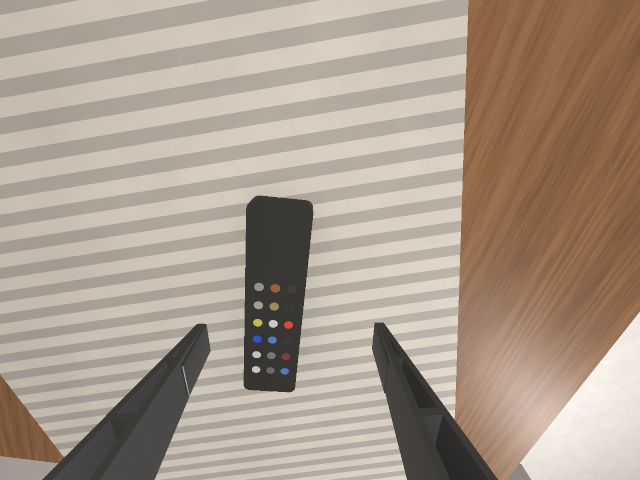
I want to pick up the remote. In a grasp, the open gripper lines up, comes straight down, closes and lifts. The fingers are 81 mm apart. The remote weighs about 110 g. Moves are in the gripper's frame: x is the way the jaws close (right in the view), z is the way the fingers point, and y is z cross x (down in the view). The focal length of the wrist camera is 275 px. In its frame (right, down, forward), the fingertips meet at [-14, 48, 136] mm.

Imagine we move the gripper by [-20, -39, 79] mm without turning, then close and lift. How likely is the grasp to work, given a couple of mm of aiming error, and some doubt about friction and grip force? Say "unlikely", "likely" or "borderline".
likely

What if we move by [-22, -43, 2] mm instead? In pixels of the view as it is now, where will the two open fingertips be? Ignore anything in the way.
[146, 256] and [330, 255]
